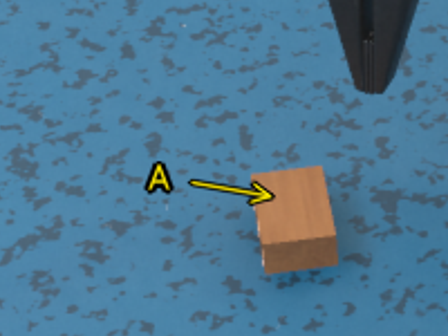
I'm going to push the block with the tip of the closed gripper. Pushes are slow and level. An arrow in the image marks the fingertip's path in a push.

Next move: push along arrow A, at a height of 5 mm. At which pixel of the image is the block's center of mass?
[294, 219]

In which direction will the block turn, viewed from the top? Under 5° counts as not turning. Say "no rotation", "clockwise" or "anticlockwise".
clockwise
